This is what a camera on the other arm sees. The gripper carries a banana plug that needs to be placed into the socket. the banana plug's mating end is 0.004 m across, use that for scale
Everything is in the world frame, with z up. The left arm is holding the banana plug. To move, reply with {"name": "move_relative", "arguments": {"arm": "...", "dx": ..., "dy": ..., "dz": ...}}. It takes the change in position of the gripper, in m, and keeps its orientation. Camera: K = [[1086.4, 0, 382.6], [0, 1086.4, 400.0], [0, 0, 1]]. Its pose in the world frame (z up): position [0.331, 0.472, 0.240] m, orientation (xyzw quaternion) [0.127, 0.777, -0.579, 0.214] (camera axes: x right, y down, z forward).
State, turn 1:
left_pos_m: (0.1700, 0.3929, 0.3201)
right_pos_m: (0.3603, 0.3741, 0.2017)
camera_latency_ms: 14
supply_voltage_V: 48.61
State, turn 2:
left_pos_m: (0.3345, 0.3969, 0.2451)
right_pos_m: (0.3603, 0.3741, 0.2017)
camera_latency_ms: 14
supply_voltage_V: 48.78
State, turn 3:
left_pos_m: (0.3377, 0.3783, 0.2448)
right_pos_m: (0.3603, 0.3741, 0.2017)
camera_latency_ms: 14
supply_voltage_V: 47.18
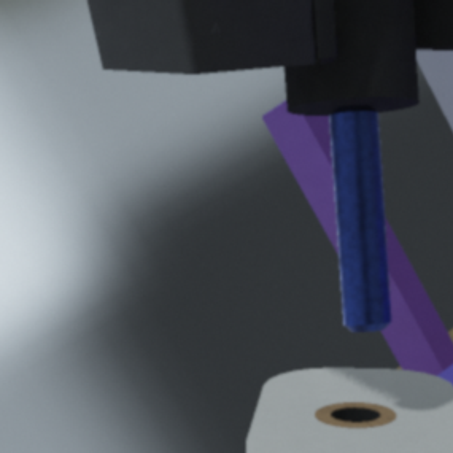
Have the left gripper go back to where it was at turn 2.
{"name": "move_relative", "arguments": {"arm": "left", "dx": -0.0032, "dy": 0.0186, "dz": 0.0003}}

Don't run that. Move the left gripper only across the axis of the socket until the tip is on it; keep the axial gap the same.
{"name": "move_relative", "arguments": {"arm": "left", "dx": 0.0009, "dy": -0.0011, "dz": 0.0005}}
